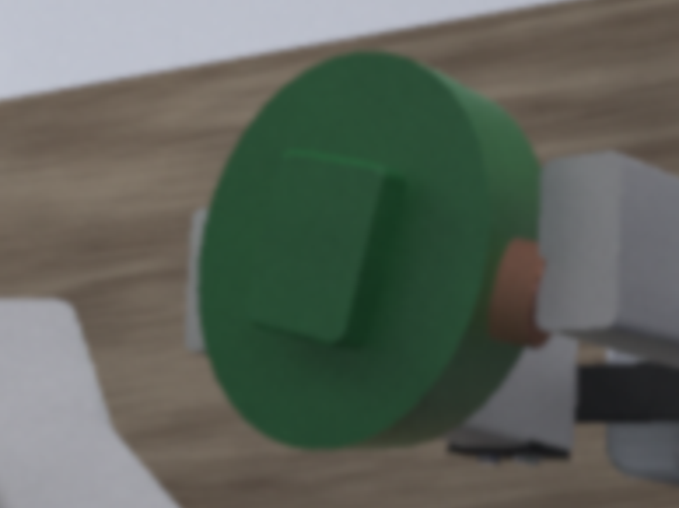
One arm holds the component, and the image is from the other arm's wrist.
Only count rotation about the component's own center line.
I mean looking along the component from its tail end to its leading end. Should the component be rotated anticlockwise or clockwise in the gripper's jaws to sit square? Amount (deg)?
15.6° clockwise
